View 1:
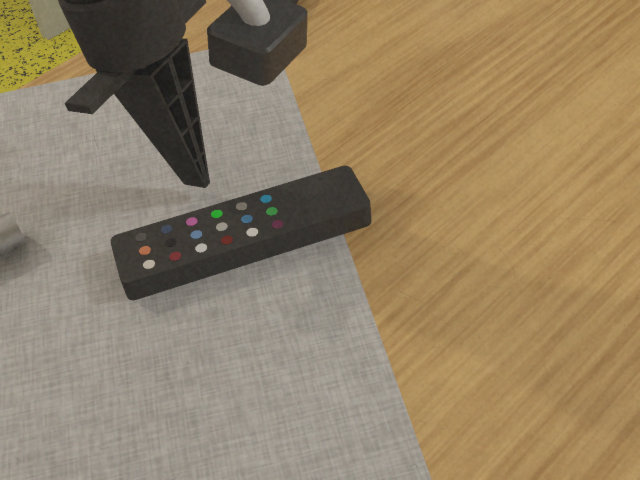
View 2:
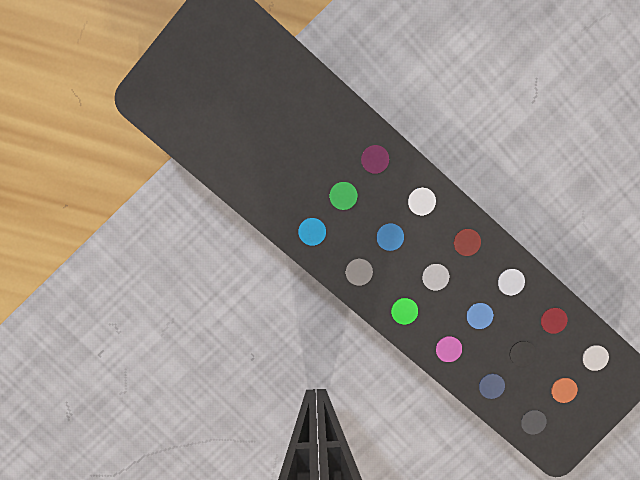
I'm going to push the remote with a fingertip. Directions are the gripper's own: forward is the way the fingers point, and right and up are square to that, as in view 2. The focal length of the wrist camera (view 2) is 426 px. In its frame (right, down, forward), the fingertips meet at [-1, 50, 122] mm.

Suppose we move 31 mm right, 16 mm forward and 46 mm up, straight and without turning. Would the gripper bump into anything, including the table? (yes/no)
yes

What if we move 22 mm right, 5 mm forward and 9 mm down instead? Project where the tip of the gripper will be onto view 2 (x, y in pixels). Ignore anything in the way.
[389, 426]

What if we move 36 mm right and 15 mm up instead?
[445, 363]

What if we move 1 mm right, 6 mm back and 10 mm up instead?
[318, 399]

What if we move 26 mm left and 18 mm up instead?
[218, 364]

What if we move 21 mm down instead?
[319, 473]
